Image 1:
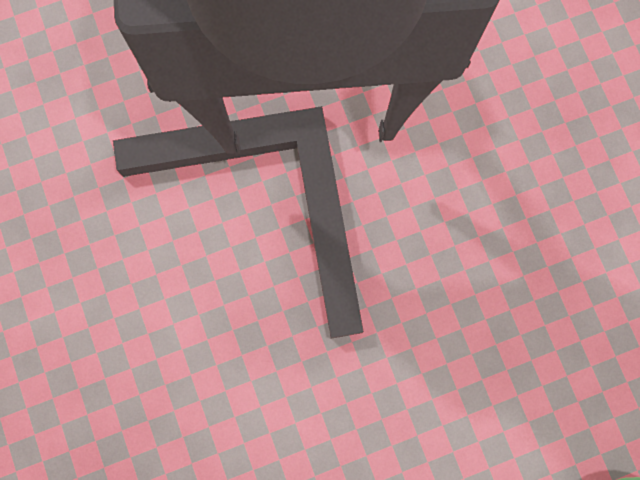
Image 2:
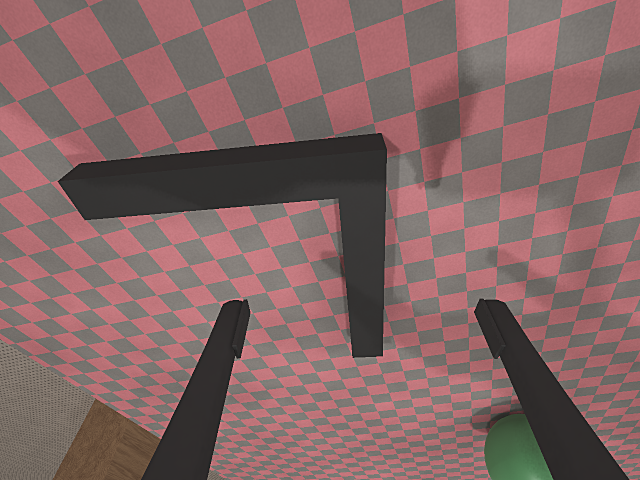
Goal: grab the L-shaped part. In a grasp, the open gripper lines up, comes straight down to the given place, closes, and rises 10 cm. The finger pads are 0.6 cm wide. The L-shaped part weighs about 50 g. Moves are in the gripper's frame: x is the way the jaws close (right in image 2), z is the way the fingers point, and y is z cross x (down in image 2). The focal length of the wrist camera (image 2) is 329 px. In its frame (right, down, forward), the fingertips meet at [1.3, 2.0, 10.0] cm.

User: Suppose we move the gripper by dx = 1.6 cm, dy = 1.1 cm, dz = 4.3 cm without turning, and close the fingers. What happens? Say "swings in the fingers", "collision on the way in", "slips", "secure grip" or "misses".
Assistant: secure grip

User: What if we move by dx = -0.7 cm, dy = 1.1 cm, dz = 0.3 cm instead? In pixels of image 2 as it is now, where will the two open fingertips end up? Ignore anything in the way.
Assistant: [234, 318] and [442, 318]

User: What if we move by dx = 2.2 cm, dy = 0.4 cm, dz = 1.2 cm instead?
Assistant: [321, 284] and [527, 283]
